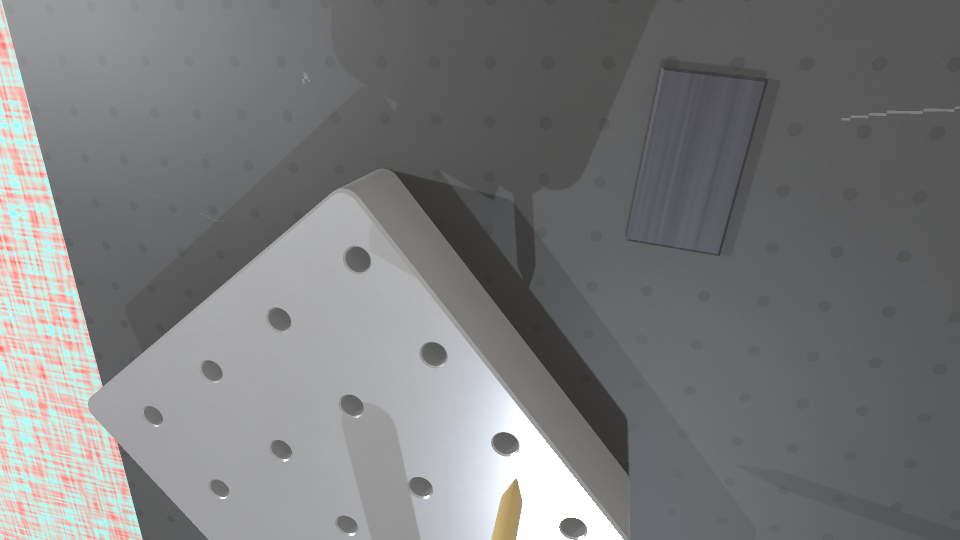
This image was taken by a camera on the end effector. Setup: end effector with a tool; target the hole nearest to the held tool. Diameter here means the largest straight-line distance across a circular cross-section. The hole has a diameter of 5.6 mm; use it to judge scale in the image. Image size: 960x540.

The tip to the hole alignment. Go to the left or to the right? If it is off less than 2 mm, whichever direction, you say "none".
left

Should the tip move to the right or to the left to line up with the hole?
left

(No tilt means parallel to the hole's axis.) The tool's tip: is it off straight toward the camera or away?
Away, by 3°.

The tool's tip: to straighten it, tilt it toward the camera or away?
Toward, by 3°.

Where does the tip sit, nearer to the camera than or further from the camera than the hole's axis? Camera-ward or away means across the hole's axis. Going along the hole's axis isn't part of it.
nearer

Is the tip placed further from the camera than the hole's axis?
no

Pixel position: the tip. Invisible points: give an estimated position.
x=515, y=480

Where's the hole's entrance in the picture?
x=505, y=444

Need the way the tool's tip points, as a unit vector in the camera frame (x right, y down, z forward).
[0.19, -0.29, 0.94]

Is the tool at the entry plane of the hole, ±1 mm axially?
no

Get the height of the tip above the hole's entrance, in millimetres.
11.2

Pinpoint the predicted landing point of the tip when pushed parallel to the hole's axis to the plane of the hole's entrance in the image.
x=524, y=445
